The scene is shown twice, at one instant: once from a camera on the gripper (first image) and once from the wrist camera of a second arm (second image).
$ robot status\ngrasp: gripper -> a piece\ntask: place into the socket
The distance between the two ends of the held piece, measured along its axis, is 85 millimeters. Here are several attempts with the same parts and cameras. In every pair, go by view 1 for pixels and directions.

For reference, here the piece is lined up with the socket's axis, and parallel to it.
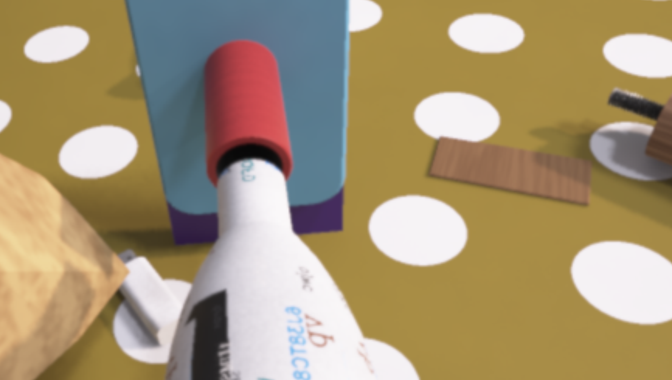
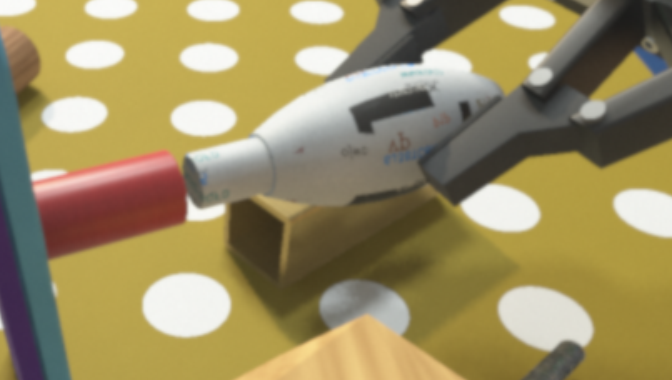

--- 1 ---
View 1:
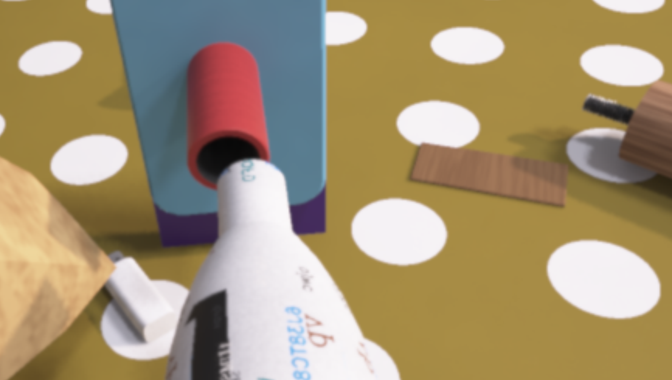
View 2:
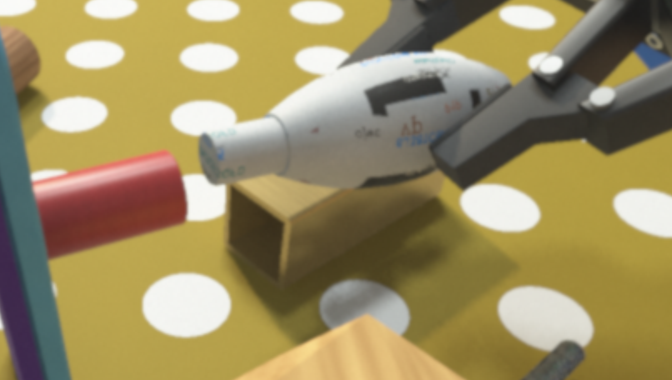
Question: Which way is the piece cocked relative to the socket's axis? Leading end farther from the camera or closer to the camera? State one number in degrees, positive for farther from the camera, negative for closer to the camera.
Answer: -2
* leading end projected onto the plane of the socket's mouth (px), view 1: (247, 151)
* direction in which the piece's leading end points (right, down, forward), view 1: [-0.02, -0.68, 0.74]

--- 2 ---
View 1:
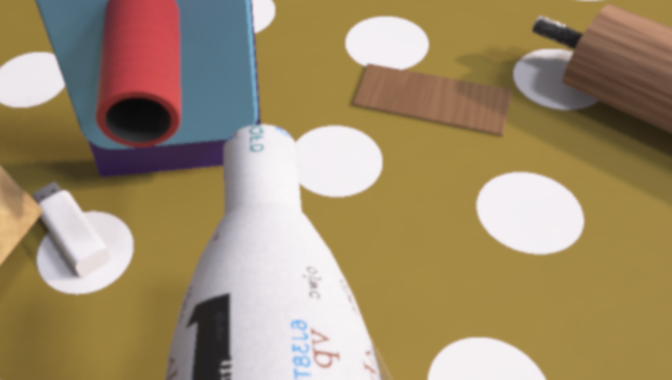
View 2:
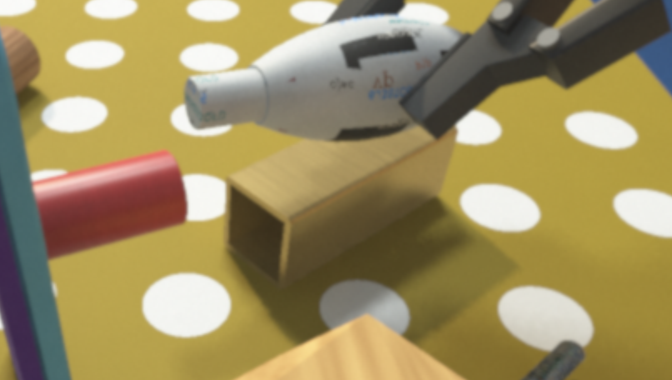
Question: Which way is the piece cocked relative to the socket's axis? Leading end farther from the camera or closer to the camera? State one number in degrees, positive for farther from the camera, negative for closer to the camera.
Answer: -3
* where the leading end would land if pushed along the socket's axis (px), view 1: (253, 91)
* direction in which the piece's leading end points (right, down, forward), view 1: [0.00, -0.81, 0.58]
